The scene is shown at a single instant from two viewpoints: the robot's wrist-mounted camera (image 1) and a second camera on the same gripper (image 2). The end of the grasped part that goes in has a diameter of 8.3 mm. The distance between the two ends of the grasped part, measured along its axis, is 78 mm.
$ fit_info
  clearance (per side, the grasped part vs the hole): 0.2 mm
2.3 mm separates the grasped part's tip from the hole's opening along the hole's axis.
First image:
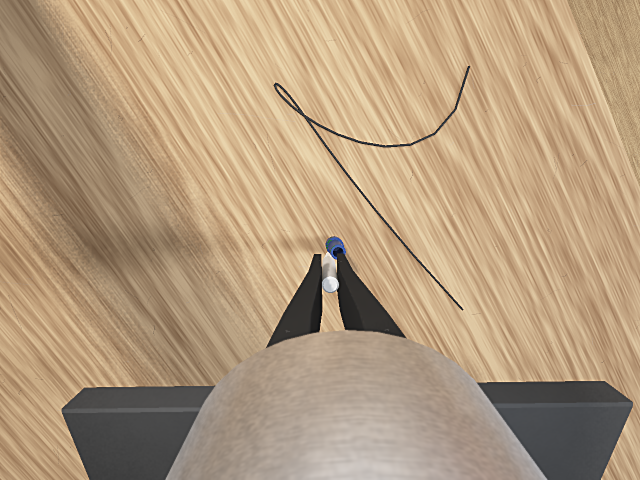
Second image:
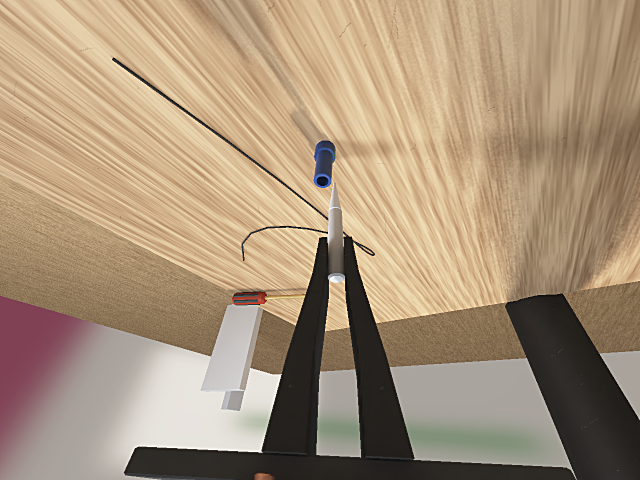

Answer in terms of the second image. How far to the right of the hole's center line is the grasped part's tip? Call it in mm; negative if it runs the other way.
+8.7

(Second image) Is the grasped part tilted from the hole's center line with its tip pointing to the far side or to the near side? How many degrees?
Far side, 1.3°

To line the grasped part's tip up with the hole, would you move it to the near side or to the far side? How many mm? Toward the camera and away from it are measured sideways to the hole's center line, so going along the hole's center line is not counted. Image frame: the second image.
Far side, 0.9 mm

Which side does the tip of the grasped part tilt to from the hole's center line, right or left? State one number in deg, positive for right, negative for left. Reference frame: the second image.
-2.3
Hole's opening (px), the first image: (338, 252)
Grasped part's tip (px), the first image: (327, 253)
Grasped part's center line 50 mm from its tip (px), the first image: (329, 269)
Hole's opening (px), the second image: (322, 181)
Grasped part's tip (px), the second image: (334, 183)
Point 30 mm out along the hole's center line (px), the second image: (319, 210)
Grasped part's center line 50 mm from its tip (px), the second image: (335, 236)
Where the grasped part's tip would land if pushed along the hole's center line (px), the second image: (334, 181)
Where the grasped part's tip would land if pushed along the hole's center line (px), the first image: (327, 252)
